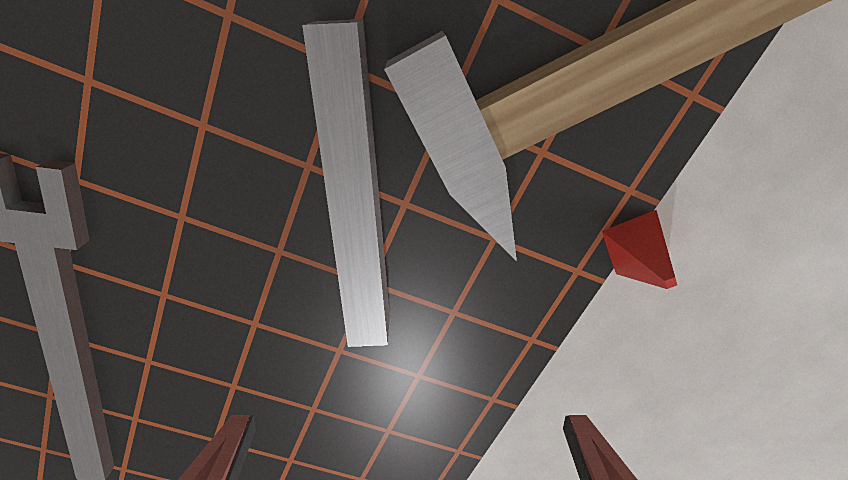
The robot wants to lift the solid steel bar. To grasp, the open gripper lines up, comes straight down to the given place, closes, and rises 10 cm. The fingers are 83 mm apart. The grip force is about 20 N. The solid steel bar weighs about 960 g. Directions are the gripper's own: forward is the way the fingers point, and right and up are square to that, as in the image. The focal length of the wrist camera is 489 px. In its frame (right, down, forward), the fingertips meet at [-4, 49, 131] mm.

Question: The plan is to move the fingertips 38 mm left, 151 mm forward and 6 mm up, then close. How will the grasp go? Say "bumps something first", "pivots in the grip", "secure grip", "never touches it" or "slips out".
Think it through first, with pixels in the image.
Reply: Open fingertips: [264, 193] and [419, 195]
Their height above the table: 15 mm
Way in: clear.
The fingers overlap it by 15 mm from their tips.
Width at the pads: 23 mm
Once gripped, the pads press on it head-on.
Weight: about 960 g
Center of mass: [354, 199], 3 mm horizontally from the middle of where it's gripped
The pads can hold that.
Answer: secure grip
